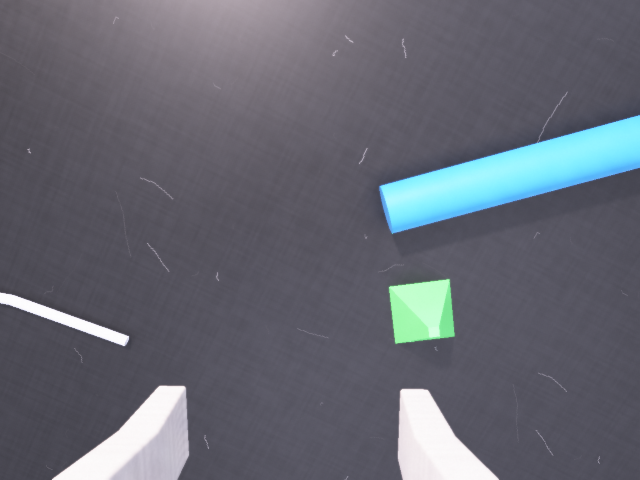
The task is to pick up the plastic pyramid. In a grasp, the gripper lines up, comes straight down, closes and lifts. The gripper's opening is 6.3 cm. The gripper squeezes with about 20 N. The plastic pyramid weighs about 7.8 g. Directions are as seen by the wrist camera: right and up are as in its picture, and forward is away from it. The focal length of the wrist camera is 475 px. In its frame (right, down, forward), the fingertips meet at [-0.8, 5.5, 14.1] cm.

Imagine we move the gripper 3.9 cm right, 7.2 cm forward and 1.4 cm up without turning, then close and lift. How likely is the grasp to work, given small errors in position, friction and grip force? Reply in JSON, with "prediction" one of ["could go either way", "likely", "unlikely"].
{"prediction": "likely"}

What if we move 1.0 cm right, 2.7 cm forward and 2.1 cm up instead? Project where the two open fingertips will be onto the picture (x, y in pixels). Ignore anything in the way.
[237, 334] and [415, 336]

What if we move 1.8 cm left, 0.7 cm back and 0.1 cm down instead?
[117, 435] and [340, 439]

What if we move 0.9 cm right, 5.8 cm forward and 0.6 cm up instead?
[247, 354] and [397, 355]

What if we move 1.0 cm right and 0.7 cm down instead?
[221, 444] and [433, 448]

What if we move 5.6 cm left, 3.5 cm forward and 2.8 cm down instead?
[64, 460] and [233, 463]

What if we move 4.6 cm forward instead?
[220, 377] and [379, 379]

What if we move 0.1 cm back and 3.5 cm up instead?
[186, 306] and [399, 308]
